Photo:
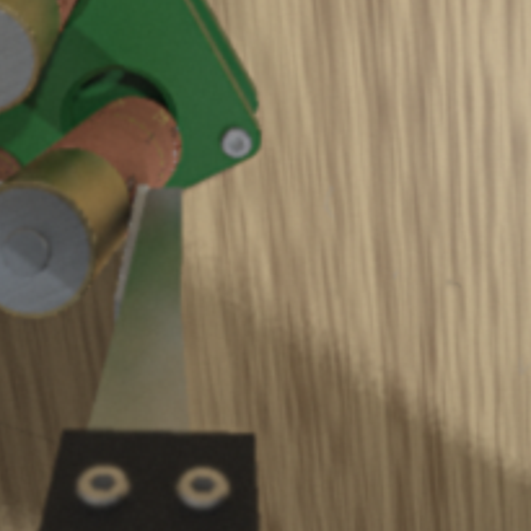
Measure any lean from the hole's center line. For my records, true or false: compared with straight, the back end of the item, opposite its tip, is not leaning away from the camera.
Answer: True
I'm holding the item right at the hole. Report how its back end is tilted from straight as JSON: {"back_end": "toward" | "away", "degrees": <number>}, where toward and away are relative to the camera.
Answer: {"back_end": "toward", "degrees": 10}
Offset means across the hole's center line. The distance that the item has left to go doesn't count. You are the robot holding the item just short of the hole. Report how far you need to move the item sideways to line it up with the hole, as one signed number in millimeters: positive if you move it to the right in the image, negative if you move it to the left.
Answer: -4.6 mm
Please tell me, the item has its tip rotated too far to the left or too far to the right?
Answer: Too far to the right.
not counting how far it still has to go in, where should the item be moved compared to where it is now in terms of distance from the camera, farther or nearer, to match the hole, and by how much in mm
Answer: nearer, 2.6 mm
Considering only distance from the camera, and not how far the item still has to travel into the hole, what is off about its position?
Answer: It is too far from the camera
